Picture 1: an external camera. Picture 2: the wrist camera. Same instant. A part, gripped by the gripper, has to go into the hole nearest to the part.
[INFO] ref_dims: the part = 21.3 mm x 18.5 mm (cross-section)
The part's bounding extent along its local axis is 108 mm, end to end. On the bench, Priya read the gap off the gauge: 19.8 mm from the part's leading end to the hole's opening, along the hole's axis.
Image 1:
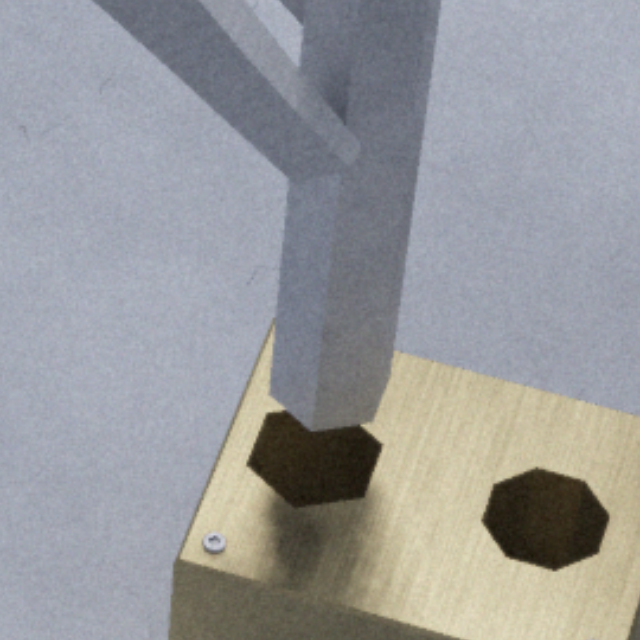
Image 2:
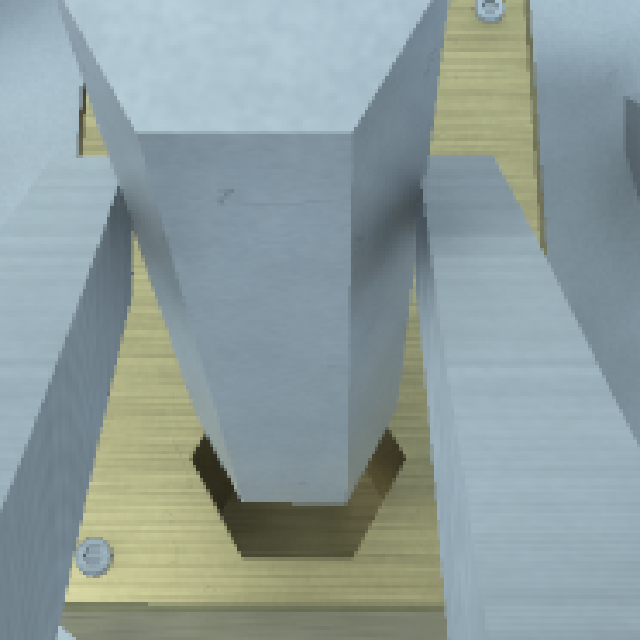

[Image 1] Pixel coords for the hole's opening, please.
(314, 455)
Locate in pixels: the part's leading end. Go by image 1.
(329, 385)
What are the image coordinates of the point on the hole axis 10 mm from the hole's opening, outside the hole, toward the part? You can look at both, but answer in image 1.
(319, 419)
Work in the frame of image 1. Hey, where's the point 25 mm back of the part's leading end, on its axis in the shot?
(340, 289)
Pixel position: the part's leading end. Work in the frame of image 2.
(295, 410)
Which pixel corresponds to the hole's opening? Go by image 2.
(298, 458)
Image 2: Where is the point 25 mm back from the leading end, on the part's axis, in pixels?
(289, 352)
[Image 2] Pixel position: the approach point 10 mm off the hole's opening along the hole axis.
(296, 440)
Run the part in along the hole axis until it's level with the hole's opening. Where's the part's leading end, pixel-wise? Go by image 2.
(298, 447)
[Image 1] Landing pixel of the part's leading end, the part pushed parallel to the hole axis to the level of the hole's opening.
(320, 457)
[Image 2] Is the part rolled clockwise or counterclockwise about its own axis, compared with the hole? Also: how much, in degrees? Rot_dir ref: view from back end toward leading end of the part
0.0°
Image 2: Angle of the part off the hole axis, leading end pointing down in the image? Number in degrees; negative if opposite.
-0.2
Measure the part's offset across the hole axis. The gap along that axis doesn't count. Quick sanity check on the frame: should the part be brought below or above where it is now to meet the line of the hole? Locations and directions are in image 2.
Below
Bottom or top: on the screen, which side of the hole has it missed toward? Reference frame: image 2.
top
